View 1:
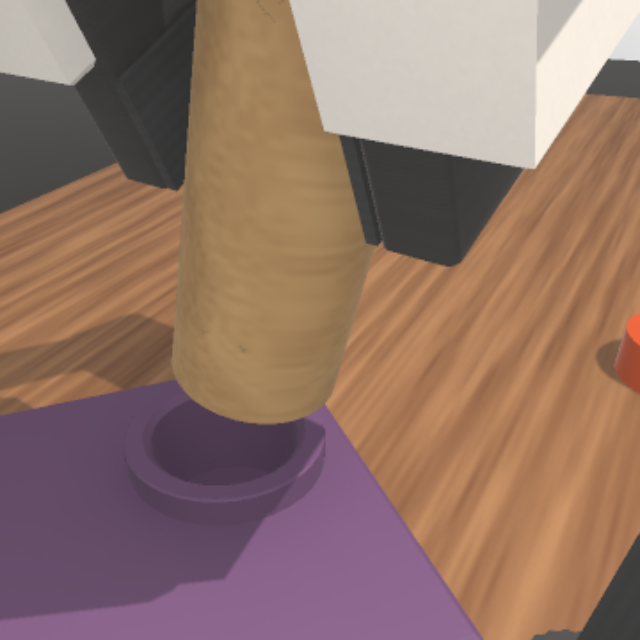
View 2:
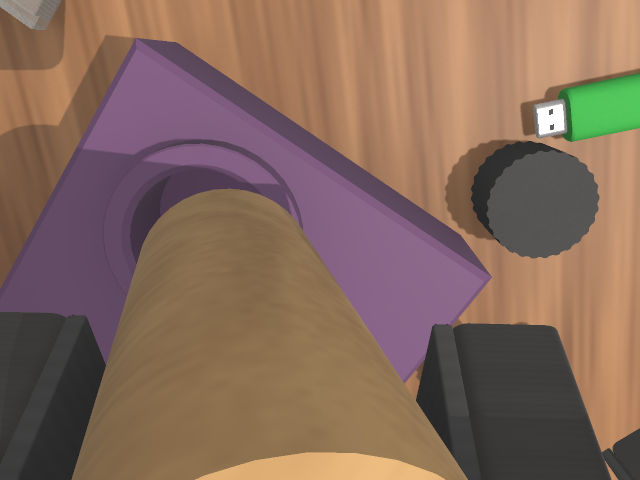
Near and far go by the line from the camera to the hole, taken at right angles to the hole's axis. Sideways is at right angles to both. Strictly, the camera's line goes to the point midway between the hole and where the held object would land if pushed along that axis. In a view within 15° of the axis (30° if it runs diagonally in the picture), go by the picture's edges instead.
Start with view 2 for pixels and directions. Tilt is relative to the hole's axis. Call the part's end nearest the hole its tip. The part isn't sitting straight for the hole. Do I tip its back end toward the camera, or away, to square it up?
Away
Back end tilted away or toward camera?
toward
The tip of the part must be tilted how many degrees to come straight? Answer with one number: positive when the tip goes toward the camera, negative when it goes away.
+7°
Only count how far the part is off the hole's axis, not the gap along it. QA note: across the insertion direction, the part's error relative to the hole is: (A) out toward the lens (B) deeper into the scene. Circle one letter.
A
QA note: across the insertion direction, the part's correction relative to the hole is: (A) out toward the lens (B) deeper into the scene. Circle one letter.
B
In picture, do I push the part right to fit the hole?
No
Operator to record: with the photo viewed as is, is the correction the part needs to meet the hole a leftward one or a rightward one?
Leftward
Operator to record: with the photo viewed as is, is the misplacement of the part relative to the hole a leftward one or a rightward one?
Rightward
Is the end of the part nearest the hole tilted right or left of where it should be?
left
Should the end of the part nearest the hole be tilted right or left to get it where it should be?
right
